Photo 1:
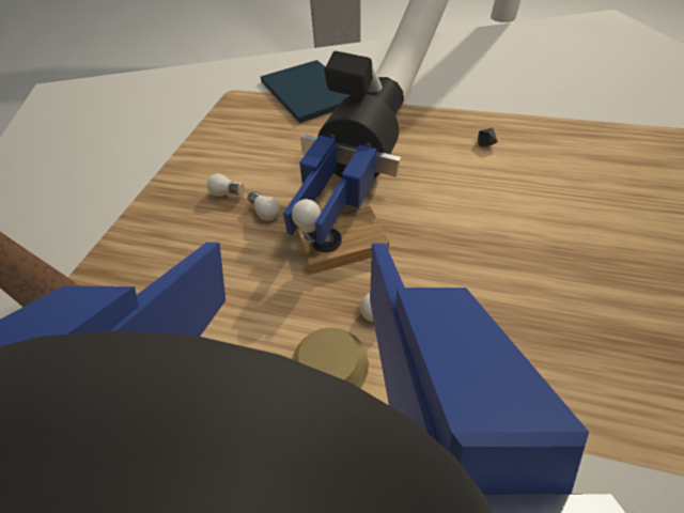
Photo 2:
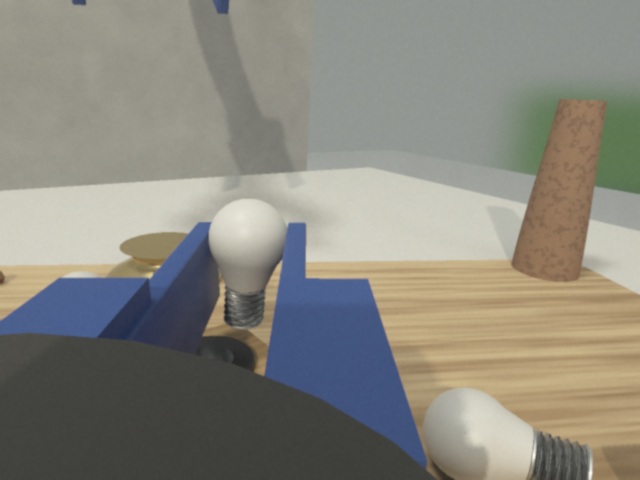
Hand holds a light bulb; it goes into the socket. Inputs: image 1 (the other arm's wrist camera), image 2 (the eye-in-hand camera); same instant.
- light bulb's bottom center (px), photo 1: [311, 236]
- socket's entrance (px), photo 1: [326, 238]
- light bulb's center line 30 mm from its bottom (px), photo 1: [305, 209]
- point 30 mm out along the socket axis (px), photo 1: [323, 212]
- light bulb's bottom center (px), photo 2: [243, 320]
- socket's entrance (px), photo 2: [209, 358]
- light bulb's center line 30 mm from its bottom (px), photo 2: [250, 222]
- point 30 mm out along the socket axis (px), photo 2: [206, 258]
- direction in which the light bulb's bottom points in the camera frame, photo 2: [-0.11, 0.94, 0.31]
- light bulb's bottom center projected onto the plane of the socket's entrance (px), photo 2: [243, 343]
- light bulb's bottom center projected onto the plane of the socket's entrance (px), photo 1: [312, 243]
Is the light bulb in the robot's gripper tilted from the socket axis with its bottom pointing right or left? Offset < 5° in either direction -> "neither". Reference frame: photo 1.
neither
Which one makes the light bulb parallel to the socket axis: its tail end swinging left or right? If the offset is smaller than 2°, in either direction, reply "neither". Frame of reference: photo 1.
right
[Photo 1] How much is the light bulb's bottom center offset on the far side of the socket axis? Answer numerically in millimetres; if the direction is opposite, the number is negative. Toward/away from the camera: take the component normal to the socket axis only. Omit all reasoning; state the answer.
-3.0
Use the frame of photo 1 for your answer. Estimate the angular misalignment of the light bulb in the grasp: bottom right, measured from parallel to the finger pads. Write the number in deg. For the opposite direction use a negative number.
6
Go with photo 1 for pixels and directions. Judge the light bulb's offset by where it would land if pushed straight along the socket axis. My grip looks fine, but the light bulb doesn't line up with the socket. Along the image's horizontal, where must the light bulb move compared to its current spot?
To the right of it.
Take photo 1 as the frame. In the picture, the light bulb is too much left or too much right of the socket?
Too much left
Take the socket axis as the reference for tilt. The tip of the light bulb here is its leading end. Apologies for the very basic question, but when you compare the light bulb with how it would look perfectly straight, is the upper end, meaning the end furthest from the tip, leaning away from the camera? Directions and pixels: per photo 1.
Yes
